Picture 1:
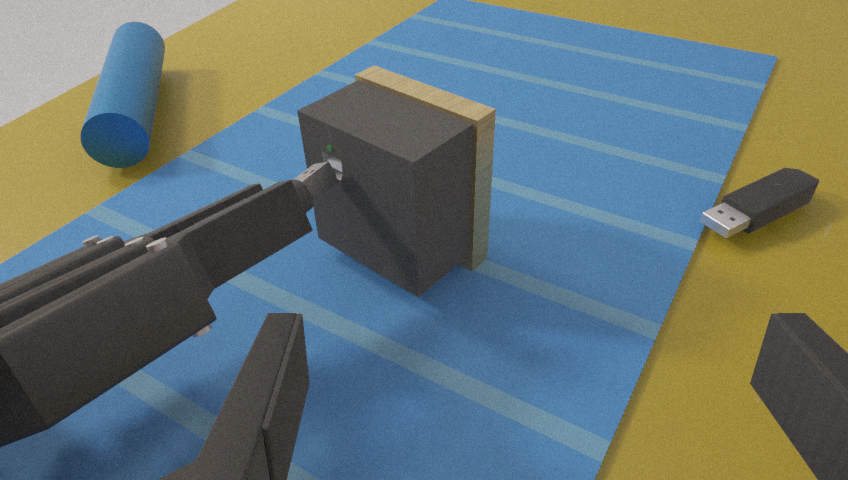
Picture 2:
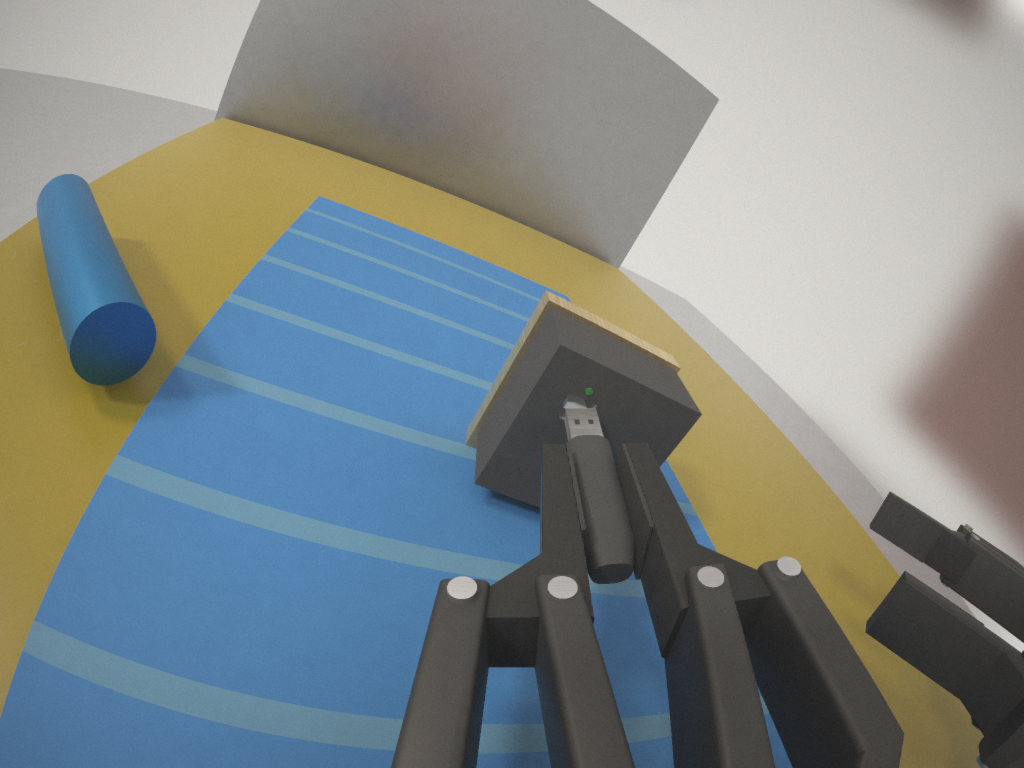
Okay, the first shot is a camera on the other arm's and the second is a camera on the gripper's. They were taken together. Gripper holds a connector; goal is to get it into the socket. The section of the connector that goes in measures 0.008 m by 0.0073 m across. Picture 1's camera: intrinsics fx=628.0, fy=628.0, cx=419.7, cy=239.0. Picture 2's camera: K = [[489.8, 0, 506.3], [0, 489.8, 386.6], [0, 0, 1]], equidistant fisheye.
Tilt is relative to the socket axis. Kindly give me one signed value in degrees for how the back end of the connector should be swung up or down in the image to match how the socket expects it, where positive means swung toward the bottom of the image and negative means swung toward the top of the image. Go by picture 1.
-6°
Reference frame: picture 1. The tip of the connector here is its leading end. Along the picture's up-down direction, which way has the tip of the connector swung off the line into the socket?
Upward
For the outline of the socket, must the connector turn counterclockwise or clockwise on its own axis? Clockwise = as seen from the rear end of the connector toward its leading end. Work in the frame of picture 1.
clockwise
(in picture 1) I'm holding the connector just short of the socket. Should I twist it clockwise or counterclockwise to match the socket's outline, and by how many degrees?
Clockwise, 27 degrees.
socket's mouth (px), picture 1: [332, 166]
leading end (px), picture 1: [327, 172]
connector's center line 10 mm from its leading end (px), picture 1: [304, 189]
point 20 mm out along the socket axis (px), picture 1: [283, 195]
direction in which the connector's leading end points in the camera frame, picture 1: [0.60, -0.58, 0.55]
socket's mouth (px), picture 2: [575, 410]
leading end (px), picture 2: [579, 418]
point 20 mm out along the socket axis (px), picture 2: [586, 456]
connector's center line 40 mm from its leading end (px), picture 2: [605, 540]
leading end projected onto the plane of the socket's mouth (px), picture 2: [577, 412]
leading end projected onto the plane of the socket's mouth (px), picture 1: [334, 168]
